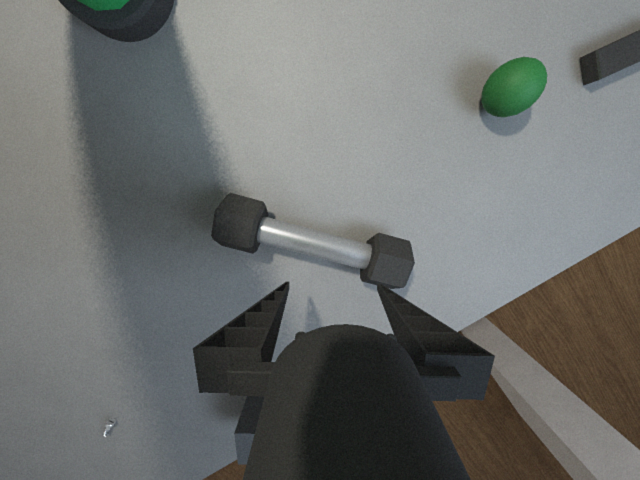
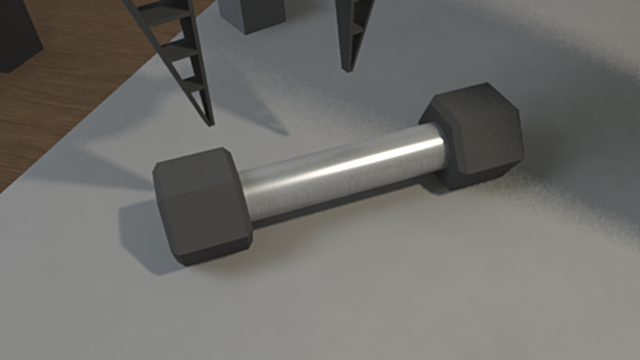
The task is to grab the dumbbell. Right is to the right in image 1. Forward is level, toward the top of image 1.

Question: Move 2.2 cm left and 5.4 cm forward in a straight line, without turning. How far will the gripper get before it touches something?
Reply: All the way
